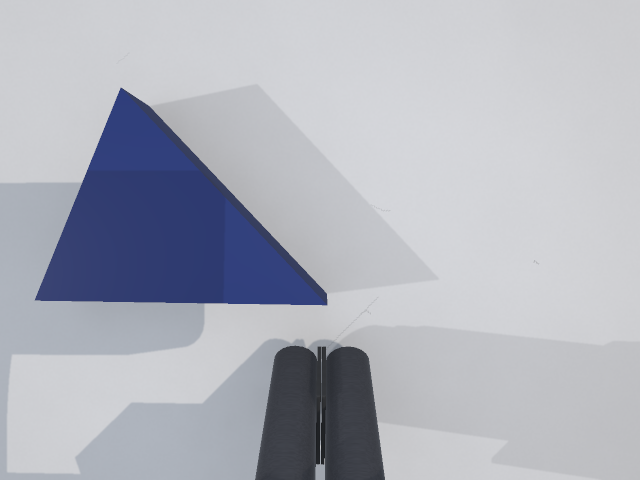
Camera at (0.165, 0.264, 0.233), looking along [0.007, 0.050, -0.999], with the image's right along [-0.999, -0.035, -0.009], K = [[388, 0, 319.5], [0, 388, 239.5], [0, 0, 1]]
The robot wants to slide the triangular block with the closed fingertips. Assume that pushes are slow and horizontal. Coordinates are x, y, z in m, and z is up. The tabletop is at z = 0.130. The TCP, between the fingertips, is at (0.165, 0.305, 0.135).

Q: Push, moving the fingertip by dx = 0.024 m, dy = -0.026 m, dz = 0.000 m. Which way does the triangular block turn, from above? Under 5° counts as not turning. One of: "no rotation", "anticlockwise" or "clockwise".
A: anticlockwise

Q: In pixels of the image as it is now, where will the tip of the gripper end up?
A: (230, 276)
